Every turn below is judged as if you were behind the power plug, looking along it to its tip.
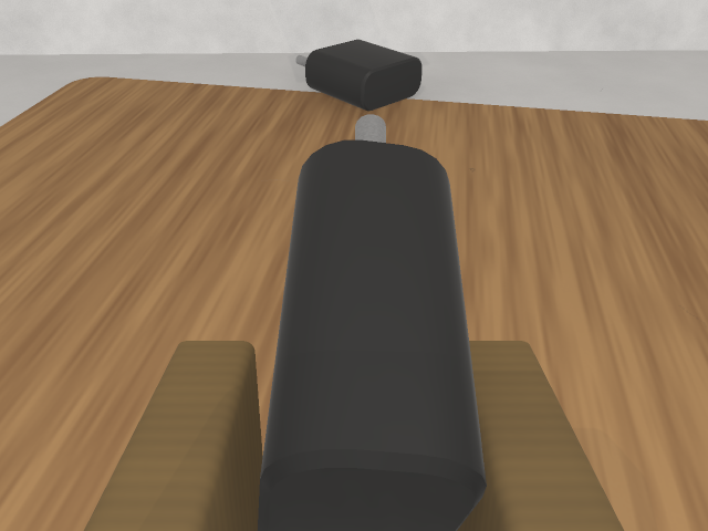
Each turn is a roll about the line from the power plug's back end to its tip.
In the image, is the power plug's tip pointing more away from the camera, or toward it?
Away
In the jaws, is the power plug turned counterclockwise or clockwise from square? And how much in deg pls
8 degrees clockwise
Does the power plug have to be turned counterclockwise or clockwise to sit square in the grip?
Counterclockwise
